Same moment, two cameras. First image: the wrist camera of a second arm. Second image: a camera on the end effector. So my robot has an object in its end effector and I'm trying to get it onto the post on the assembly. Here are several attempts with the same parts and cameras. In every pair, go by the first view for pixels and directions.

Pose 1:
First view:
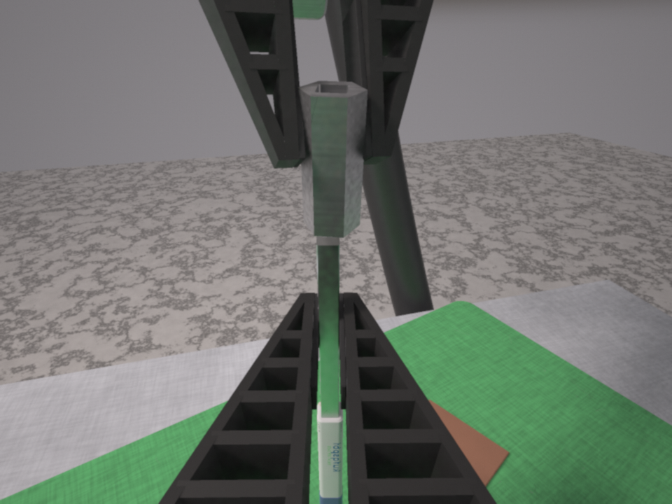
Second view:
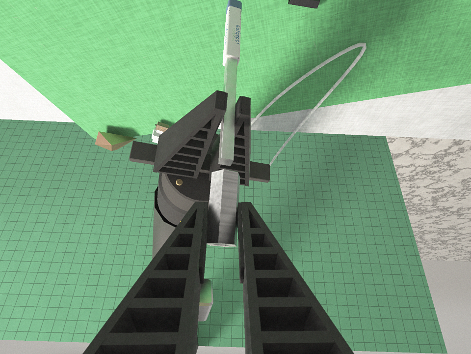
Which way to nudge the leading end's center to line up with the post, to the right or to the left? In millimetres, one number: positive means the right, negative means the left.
-1
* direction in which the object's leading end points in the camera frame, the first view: [-0.01, 0.81, 0.59]

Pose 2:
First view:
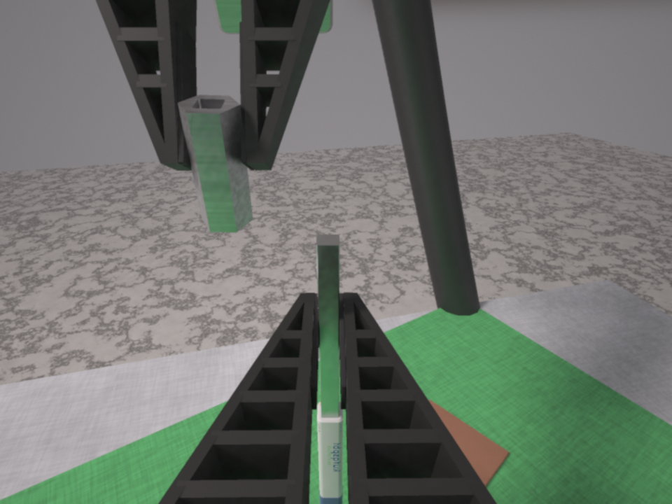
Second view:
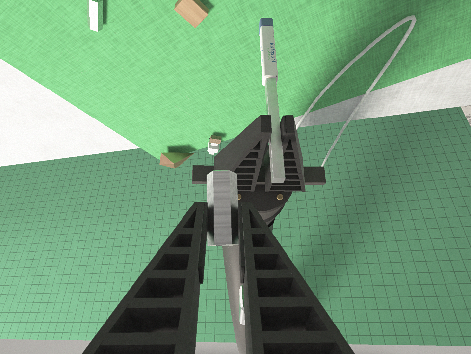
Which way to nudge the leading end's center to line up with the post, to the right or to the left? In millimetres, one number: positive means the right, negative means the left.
+28
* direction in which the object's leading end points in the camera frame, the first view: [-0.04, 0.78, 0.63]

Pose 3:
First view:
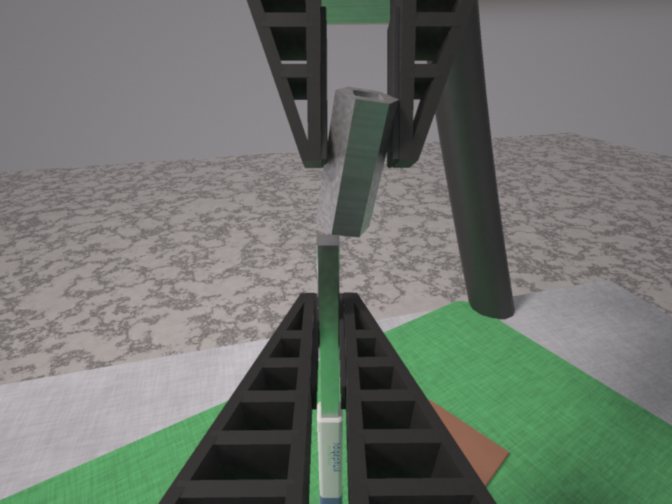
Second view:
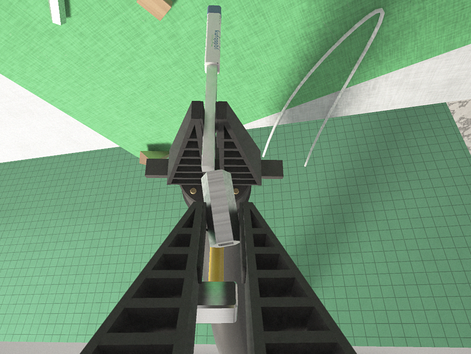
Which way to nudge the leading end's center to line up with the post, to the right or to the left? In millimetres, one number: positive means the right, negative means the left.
-4
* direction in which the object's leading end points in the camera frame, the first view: [-0.16, 0.83, 0.53]

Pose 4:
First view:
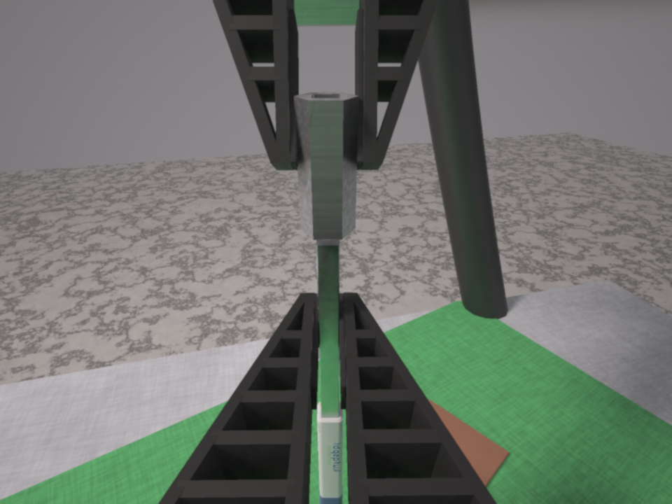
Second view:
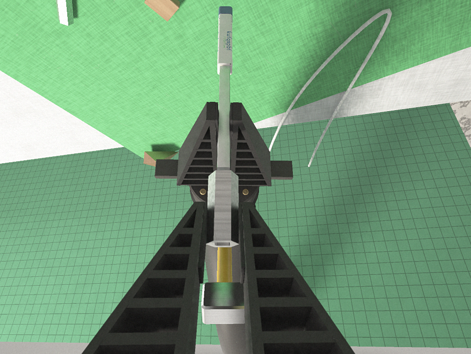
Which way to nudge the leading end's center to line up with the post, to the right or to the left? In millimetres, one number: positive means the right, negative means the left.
0
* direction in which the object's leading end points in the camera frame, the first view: [0.00, 0.87, 0.49]

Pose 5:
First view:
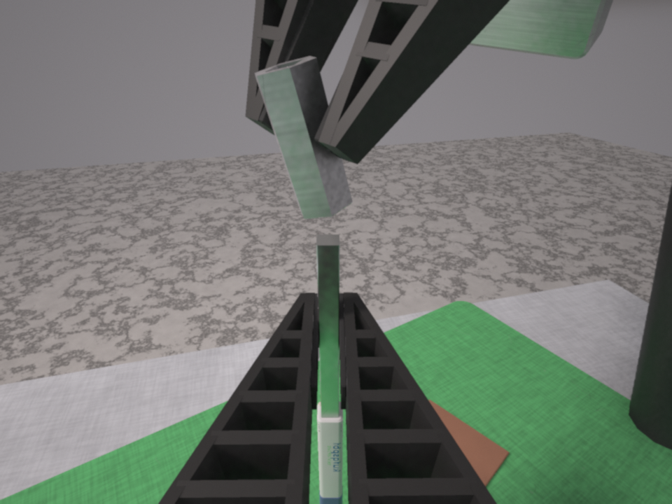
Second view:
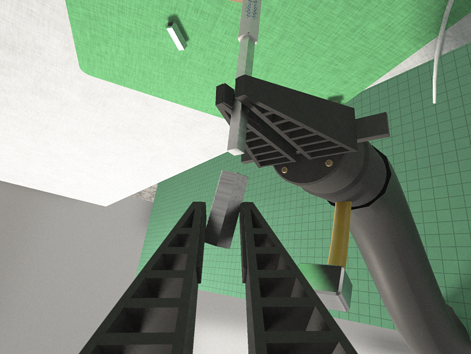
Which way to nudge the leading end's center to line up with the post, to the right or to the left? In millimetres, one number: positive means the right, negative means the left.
+1
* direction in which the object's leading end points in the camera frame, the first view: [0.24, 0.82, 0.52]

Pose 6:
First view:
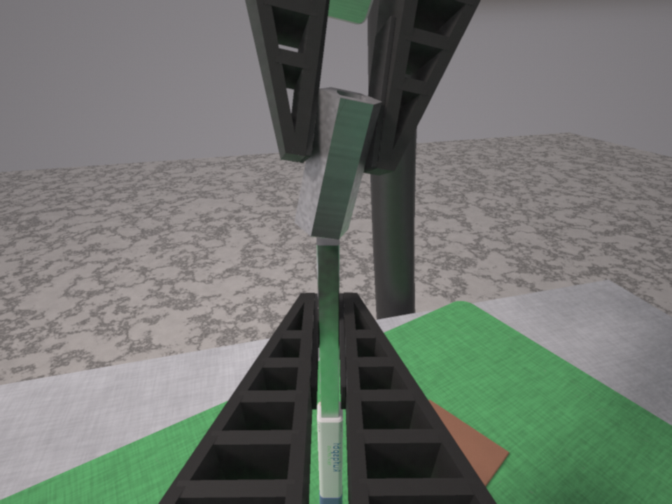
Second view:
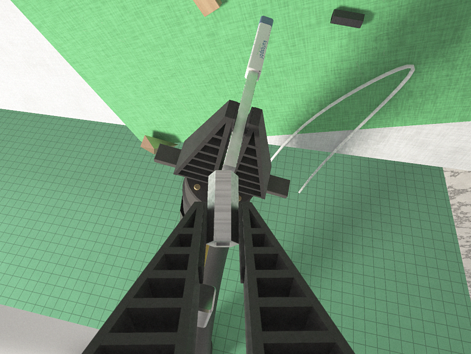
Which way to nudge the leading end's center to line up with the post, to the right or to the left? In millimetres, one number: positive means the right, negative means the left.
+2
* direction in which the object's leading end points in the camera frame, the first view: [-0.22, 0.85, 0.49]
